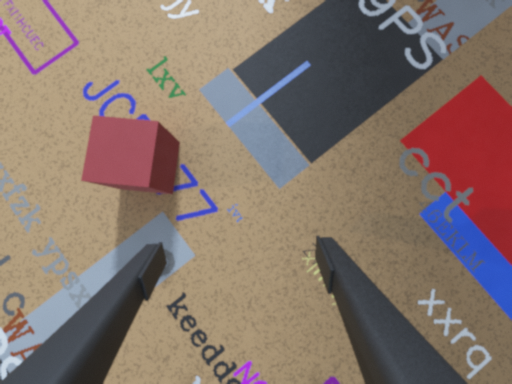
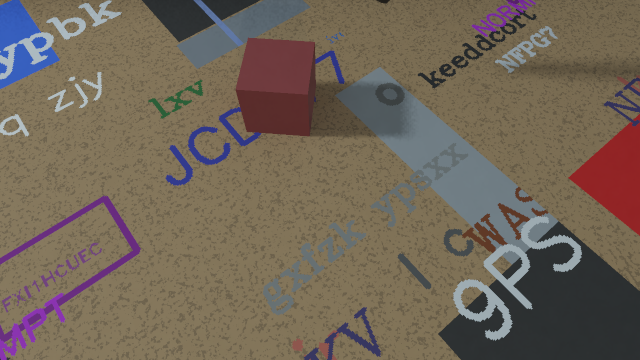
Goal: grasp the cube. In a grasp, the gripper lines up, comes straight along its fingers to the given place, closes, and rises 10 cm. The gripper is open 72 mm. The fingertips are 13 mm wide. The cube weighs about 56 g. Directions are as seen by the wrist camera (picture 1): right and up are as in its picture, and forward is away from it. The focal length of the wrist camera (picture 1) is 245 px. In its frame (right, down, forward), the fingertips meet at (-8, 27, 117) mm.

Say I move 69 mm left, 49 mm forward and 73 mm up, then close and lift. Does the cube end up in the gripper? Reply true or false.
true
